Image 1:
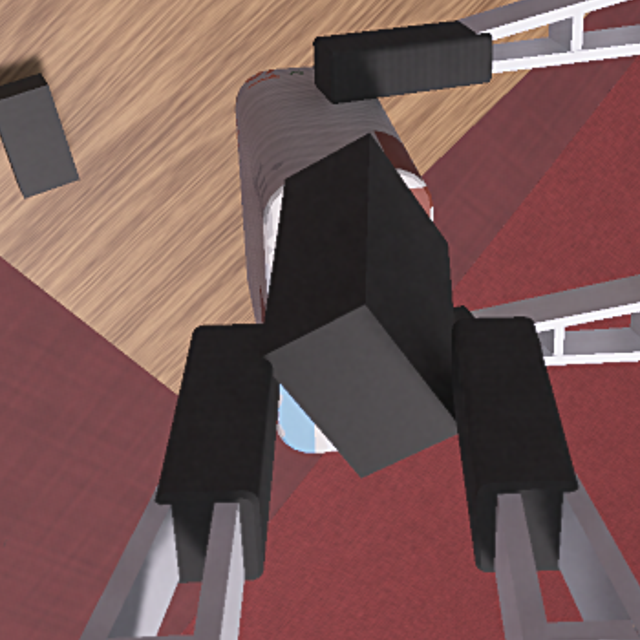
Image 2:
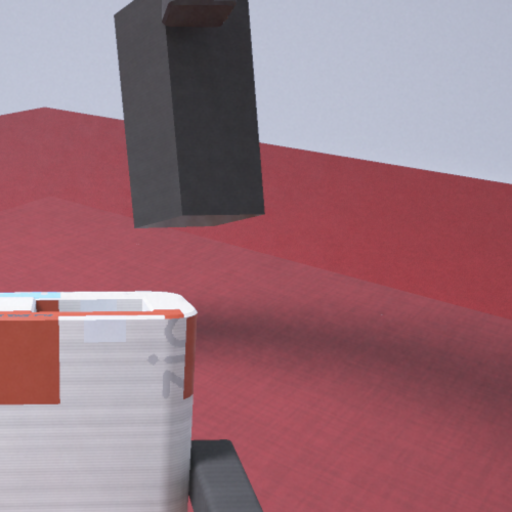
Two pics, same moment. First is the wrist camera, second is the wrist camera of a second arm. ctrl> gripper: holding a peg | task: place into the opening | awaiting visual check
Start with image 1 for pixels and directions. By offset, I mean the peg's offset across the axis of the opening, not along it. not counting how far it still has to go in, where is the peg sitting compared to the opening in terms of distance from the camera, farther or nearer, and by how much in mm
nearer, 19 mm
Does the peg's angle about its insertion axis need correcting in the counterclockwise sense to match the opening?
No.
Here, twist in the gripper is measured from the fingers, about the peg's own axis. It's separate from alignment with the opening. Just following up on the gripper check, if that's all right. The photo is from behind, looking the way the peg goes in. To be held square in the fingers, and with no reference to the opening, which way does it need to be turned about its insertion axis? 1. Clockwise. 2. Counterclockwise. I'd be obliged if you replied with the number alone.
1
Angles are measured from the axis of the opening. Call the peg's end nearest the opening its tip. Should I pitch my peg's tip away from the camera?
Yes.
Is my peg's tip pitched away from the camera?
No.
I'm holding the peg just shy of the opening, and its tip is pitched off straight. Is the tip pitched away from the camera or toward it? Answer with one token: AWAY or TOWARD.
TOWARD
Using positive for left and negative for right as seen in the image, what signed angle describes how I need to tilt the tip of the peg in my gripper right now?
13°
